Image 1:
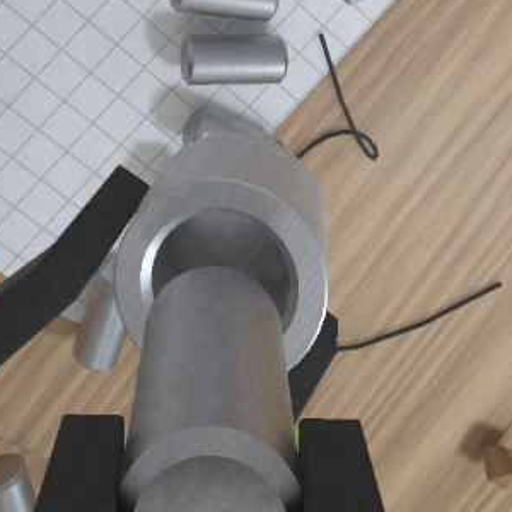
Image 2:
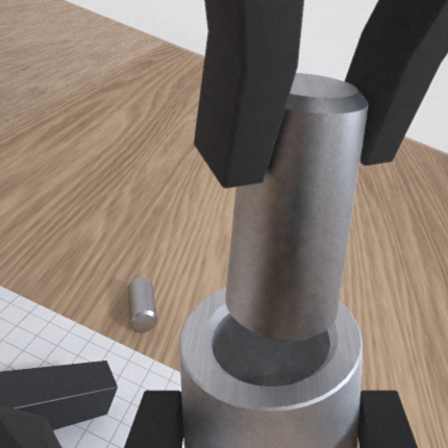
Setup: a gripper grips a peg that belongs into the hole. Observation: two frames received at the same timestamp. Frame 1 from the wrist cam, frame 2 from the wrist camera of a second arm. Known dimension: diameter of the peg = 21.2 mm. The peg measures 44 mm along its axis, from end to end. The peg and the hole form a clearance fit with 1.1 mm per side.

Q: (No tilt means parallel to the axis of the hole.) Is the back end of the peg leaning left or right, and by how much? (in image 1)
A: Right, 6.5°
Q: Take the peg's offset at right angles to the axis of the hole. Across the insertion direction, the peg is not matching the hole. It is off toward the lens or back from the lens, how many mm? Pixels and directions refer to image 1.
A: Back from the lens, 3.2 mm.
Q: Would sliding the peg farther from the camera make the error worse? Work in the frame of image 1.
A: Yes
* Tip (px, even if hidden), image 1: (213, 327)
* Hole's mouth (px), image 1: (218, 285)
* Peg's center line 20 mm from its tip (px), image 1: (211, 402)
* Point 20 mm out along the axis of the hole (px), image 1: (202, 347)
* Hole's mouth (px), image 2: (270, 333)
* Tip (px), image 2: (280, 310)
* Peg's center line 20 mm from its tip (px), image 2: (292, 213)
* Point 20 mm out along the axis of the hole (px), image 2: (270, 242)
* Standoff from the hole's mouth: 0.0073 m
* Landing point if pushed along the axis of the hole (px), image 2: (280, 343)
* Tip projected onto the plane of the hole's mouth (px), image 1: (218, 305)
